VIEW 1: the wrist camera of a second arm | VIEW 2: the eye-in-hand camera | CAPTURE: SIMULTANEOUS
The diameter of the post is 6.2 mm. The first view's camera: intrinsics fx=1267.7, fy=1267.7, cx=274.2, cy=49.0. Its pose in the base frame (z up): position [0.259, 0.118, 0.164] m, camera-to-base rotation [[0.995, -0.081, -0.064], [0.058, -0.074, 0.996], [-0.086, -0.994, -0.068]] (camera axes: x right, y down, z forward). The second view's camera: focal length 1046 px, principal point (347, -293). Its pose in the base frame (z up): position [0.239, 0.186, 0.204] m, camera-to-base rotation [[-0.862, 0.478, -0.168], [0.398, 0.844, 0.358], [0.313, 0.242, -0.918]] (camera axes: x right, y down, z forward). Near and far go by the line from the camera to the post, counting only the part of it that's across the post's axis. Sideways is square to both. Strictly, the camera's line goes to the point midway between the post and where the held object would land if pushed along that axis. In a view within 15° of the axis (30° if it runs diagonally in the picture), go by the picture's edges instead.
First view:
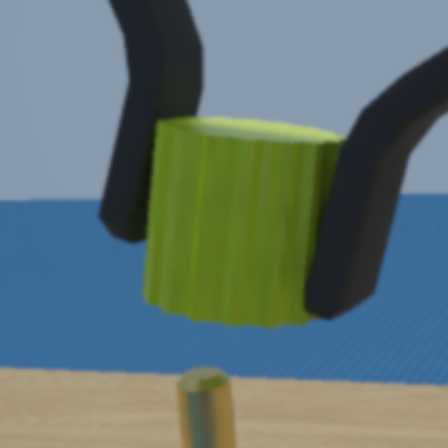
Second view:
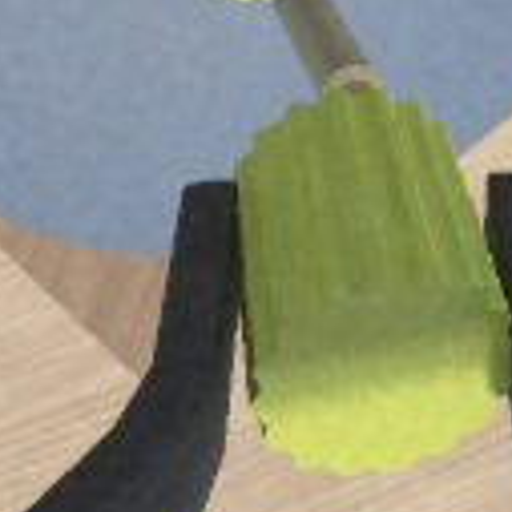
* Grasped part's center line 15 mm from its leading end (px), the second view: (376, 325)
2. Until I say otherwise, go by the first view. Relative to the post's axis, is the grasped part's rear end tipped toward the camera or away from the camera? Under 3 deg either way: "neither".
neither
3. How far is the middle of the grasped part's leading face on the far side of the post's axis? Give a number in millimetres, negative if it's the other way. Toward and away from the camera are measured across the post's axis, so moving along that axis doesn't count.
0
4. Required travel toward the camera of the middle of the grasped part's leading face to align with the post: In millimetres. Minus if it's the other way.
0
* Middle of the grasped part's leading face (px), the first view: (235, 302)
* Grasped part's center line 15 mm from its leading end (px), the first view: (247, 169)
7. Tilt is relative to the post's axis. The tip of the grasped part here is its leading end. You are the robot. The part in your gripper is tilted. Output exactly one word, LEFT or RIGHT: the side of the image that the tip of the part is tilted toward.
LEFT
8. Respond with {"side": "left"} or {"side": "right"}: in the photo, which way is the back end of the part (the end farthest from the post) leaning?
{"side": "right"}
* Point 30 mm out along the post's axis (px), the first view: (178, 106)
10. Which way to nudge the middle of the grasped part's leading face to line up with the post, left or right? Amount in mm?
Left, 4 mm
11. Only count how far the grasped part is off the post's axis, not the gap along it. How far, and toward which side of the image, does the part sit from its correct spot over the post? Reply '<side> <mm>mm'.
right 4mm
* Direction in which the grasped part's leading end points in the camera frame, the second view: [-0.17, -0.35, 0.92]
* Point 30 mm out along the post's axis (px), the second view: (486, 341)
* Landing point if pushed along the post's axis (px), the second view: (320, 129)
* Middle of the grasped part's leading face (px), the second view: (344, 179)
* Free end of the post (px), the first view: (202, 373)
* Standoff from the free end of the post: 7 mm
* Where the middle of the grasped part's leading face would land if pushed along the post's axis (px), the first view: (241, 367)
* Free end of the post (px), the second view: (354, 98)
